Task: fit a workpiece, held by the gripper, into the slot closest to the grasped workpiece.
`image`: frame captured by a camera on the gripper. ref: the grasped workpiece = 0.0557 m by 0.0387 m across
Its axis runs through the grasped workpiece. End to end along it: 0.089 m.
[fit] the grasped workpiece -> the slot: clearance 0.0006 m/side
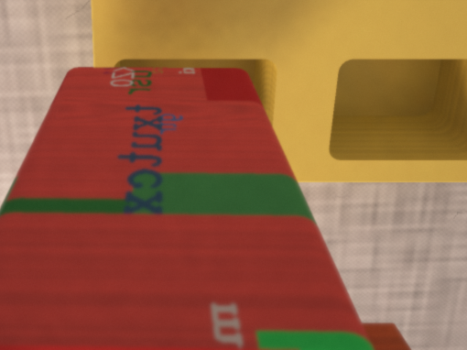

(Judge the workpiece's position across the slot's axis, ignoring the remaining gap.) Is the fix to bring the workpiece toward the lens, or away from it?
Away from the lens, 7.8 mm.

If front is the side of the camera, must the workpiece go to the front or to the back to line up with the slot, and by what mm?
To the back, 7.8 mm.

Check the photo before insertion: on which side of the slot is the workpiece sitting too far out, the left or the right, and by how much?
The left, 12.5 mm

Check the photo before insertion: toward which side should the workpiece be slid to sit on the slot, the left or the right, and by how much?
The right, 12.5 mm
